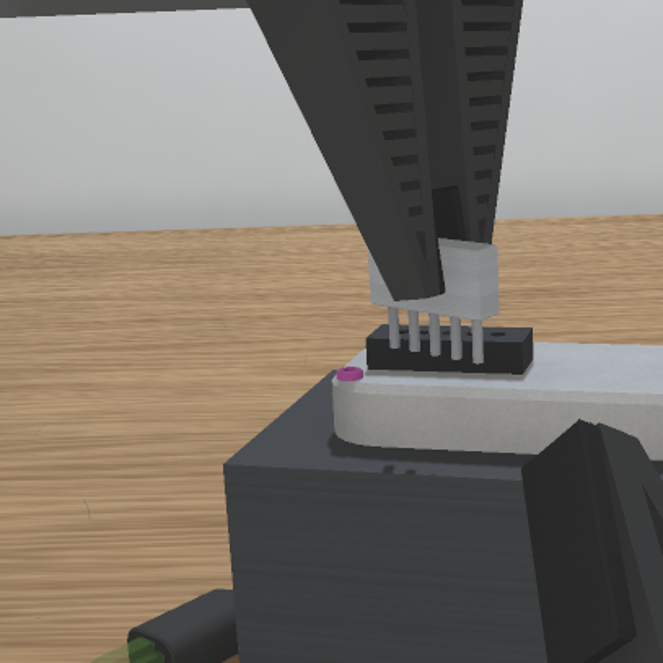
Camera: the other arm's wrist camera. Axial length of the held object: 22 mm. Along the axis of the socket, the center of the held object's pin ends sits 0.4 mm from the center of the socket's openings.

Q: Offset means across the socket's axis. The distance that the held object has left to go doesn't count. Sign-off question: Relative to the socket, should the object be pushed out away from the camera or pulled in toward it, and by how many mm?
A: Out away from the camera, 18.5 mm
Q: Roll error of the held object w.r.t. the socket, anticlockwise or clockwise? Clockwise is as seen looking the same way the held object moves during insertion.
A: Clockwise
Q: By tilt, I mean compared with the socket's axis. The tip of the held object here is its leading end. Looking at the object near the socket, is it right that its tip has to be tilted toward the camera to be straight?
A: Yes
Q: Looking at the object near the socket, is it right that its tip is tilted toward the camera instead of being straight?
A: No
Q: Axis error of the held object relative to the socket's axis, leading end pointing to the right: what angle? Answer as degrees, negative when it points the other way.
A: 1
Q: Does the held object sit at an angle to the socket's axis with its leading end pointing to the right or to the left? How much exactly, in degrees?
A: Right, 1°
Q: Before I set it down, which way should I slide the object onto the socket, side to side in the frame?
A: Right
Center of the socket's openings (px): (449, 332)
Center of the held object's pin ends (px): (435, 354)
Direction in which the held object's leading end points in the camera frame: [0.05, 0.95, 0.32]
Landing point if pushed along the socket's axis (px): (435, 356)
